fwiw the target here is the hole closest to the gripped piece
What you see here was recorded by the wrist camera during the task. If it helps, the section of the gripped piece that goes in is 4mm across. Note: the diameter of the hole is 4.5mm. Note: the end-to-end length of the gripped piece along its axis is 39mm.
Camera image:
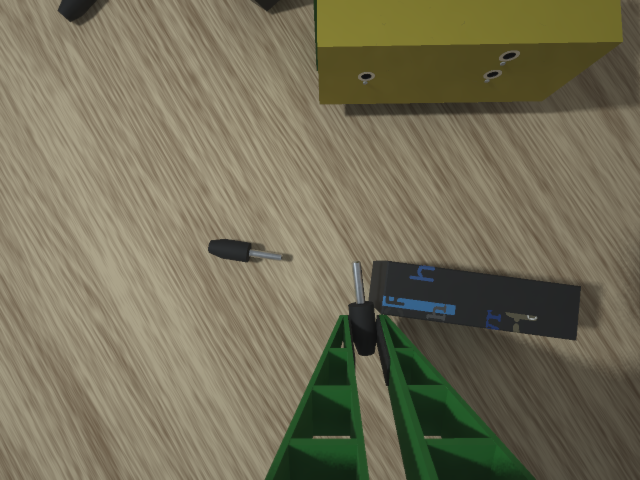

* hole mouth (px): (366, 76)
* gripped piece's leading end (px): (355, 261)
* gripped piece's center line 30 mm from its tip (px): (364, 332)
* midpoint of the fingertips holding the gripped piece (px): (362, 326)
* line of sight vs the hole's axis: 62°
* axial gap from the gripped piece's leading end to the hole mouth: 79.1 mm
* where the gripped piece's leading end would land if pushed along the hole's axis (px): (353, 76)
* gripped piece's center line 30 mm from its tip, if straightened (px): (356, 334)
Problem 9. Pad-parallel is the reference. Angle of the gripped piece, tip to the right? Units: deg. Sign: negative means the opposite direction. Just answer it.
-6
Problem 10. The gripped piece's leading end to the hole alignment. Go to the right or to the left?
right
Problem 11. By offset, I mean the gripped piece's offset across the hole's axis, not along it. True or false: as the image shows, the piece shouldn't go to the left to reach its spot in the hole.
True
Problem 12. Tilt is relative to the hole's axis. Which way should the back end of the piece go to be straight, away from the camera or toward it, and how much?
Toward the camera, 6 degrees.
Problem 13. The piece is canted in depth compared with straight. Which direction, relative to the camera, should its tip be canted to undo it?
Away from the camera
